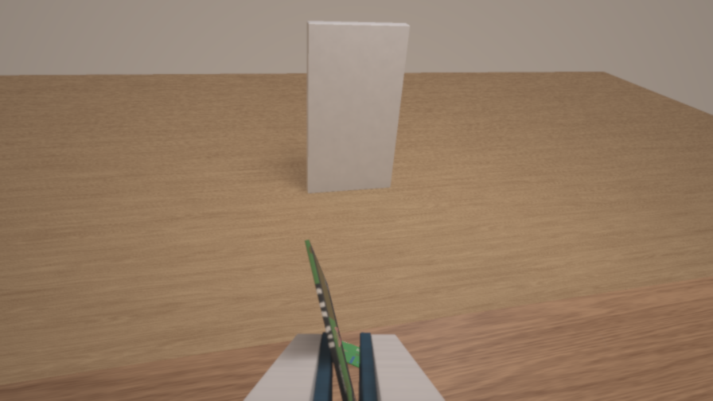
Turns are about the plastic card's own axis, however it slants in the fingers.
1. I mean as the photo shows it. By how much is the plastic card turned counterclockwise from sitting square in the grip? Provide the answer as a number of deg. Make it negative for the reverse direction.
16
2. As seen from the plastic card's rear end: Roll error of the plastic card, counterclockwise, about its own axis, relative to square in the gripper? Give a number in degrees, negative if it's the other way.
16
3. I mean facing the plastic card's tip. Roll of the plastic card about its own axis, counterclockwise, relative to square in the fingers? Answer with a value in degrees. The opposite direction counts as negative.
-16
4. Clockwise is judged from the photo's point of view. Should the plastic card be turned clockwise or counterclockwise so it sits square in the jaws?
clockwise
